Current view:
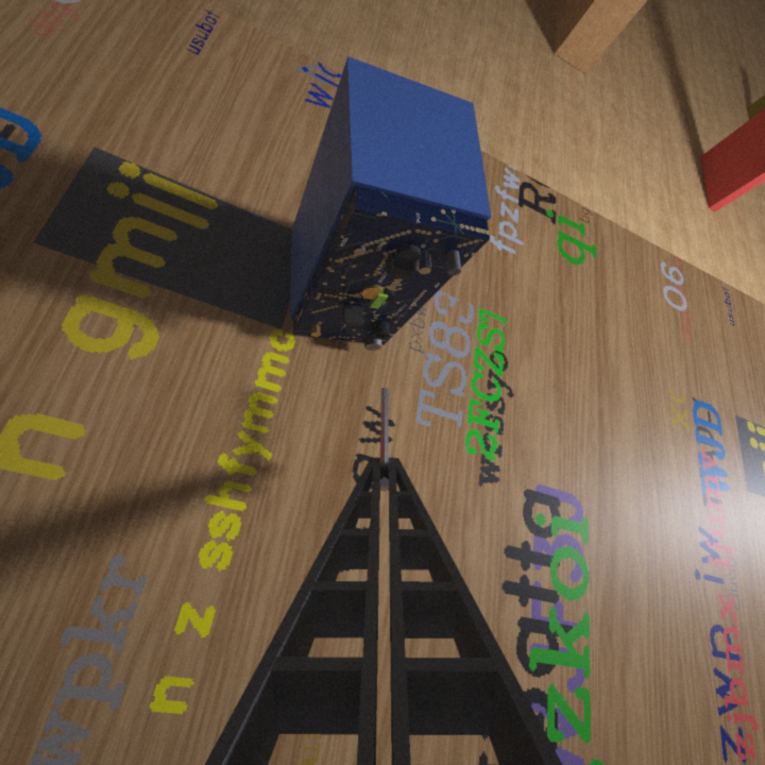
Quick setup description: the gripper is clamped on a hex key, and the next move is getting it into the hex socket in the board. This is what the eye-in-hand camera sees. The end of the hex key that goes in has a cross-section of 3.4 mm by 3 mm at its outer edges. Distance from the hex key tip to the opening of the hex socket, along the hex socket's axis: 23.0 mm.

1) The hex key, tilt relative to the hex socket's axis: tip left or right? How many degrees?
3 degrees right
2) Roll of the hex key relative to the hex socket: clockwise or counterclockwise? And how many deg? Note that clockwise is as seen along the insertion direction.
Unclear from this view: somewhere between 14 degrees clockwise and 43 degrees counterclockwise. I'd look again from closer, or from another side.
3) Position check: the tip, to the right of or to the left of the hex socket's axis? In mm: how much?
0.4 mm right
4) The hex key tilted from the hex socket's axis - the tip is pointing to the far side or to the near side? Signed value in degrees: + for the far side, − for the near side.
+2
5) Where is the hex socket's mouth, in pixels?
(380, 336)
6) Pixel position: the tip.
(384, 388)
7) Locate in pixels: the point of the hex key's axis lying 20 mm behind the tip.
(384, 438)
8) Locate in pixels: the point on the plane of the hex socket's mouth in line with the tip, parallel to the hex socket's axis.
(381, 335)
